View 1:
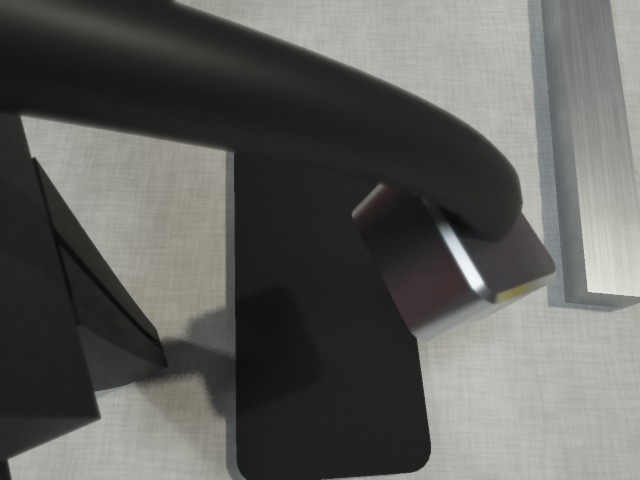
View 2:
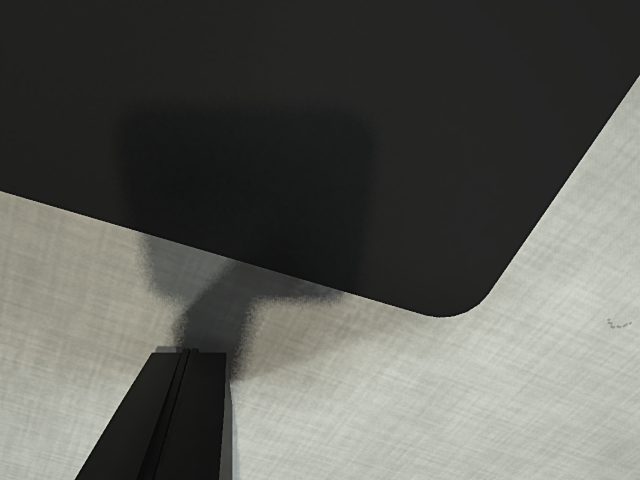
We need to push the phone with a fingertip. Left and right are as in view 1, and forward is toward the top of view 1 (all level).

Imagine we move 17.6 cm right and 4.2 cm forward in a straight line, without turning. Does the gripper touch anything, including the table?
Yes.
